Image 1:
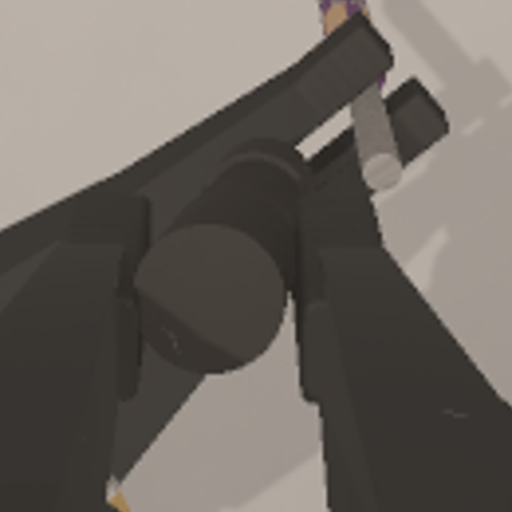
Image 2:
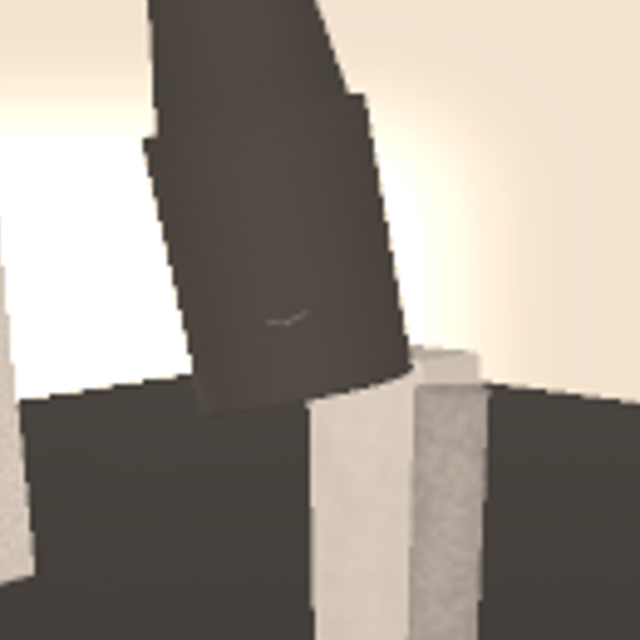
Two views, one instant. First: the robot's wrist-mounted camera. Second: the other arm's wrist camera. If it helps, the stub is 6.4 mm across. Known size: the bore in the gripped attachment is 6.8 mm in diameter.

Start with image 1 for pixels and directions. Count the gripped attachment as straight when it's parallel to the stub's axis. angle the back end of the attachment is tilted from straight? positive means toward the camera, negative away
+12.5°

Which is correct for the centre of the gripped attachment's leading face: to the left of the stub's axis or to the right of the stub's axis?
Left

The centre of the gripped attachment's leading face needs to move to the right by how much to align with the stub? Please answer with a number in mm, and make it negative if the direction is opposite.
19.3

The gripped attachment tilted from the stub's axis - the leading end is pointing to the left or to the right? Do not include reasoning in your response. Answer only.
Right

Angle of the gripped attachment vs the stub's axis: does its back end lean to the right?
No
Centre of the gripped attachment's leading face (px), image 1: [264, 188]
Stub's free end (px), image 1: [382, 172]
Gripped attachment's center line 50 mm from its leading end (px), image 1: [234, 248]
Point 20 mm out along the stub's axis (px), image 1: [393, 218]
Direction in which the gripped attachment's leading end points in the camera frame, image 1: [0.12, -0.27, 0.95]
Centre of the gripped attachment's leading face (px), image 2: [307, 393]
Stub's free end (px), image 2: [451, 389]
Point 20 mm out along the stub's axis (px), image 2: [461, 130]
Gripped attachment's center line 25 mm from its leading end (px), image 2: [235, 31]
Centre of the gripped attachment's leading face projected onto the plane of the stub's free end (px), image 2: [307, 419]
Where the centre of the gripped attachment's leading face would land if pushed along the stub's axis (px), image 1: [264, 184]

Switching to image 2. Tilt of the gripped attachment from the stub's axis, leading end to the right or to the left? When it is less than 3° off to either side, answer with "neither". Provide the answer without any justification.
Right
